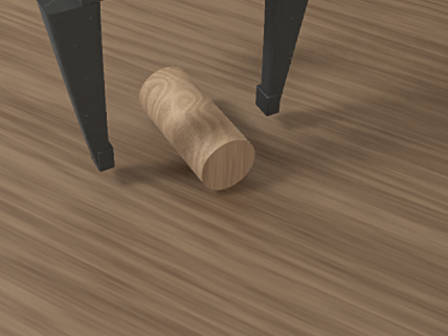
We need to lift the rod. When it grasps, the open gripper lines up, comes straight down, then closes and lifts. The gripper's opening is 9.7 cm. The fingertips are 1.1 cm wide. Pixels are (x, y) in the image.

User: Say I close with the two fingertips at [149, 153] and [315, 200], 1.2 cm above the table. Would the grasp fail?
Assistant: Yes
